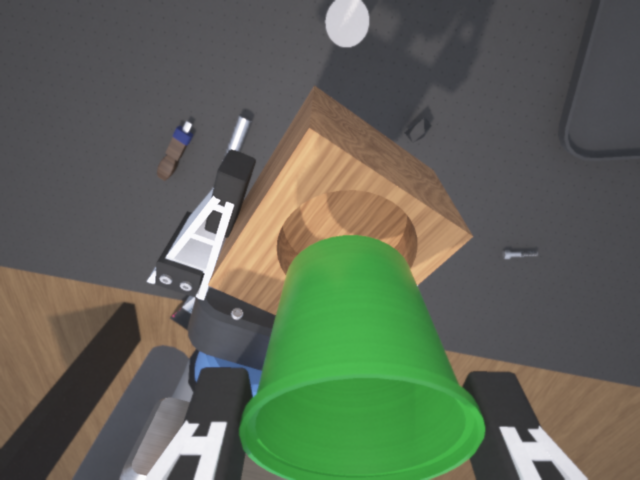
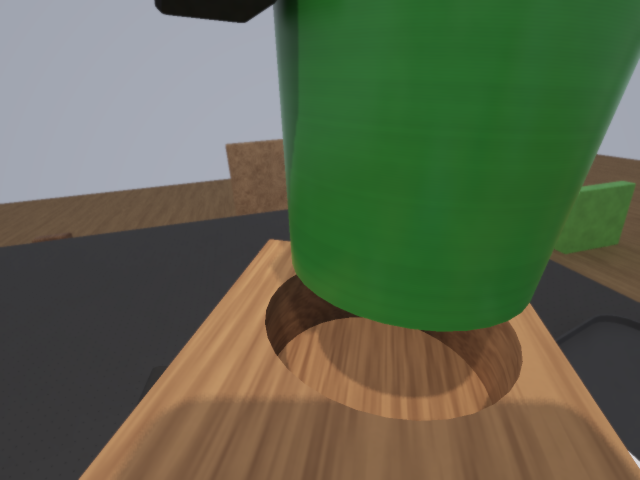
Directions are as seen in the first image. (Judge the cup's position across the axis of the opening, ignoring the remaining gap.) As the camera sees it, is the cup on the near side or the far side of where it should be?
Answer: the far side
